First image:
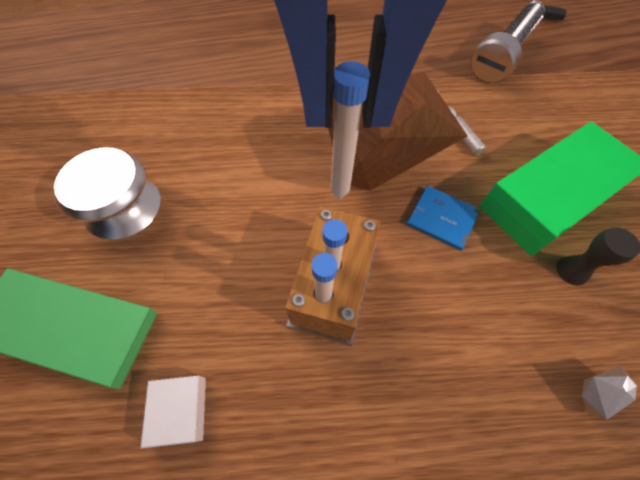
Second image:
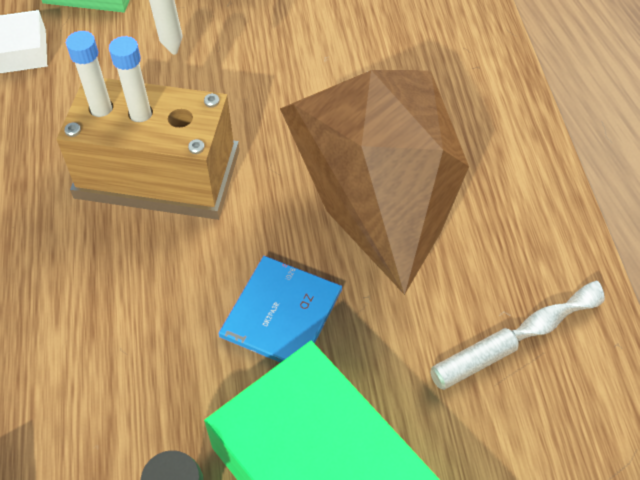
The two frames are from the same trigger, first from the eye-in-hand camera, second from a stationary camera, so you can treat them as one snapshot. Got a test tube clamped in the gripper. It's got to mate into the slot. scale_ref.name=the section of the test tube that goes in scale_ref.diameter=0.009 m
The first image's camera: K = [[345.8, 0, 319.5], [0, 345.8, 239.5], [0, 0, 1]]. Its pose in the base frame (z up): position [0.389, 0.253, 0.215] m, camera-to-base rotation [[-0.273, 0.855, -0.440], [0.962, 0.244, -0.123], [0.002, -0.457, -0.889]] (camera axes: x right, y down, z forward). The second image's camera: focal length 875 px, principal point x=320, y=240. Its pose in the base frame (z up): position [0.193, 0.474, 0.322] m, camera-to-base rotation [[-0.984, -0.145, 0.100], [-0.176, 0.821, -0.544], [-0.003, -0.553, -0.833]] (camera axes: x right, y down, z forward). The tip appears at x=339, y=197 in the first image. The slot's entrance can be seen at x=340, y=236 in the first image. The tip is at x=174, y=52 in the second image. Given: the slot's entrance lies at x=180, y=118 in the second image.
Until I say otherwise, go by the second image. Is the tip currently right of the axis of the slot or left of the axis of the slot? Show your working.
Tip at x=174, y=52, slot at x=180, y=118
Gap along the axis ≈ 35.8 mm
Pushed straight in, it lands at x=186, y=113
Its miss has a component of 6.9 px right
Scale that way ≈ 2.36 px/mm
Offset = 6.9 / 2.36 = 2.9 mm
Answer: right
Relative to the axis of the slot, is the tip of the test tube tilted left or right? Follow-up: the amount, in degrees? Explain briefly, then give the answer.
Tip at x=174, y=52
20 mm back along its center line: x=165, y=13
If it were straight, that would be at x=167, y=13
The difference has a component of 1.9 px left
At about 2.69 px/mm, that's 1.9 / 2.69 = 0.7 mm
Its upper end leans asin(0.7 / 20) = 2° that way, so its tip points right
Answer: 2° right
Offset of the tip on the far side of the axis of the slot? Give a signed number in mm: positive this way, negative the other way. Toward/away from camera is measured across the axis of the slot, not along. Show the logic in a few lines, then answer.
The second image: tip at x=174, y=52, slot at x=180, y=118
The first image: tip at x=339, y=197, slot at x=340, y=236
Let g be the gap along the axis, d the offset away from the second image's camera, and s the offset to the right in the second image
s ≈ 2.9 mm
In the second image it looks 25.5 mm out along the axis: 0.67 g + 0.74 d = 25.5
In the first image it looks -2.6 mm across the axis (right is positive): -0.97 d - 0.26 s = -2.6
Solving: g = 36.0 mm, d = 1.9 mm
Answer: 1.9
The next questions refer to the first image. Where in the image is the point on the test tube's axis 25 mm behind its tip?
x=342, y=165
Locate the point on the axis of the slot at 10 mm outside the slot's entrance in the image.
x=341, y=228
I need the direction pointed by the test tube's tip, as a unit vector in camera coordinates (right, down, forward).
[0.00, 0.43, 0.90]
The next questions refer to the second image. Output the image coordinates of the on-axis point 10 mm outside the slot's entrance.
x=176, y=102
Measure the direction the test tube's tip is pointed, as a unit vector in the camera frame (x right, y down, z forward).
[0.04, 0.55, 0.84]
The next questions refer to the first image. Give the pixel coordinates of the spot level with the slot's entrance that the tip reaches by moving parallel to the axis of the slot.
x=336, y=232
